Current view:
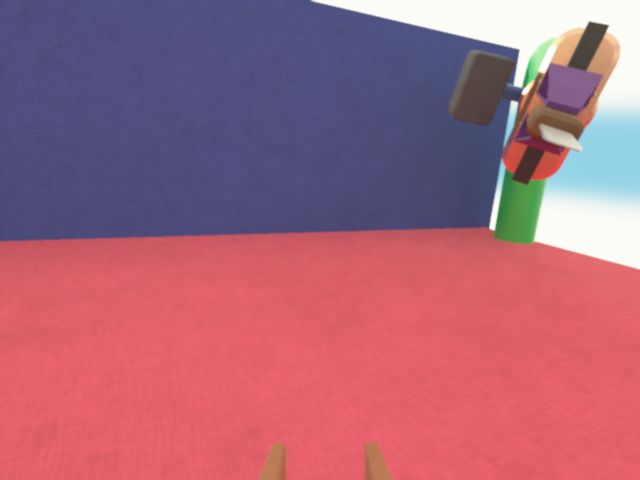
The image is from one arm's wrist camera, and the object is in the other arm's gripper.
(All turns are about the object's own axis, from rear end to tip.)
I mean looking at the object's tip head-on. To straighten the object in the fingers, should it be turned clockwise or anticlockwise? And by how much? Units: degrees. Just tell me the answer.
anticlockwise, 2 degrees
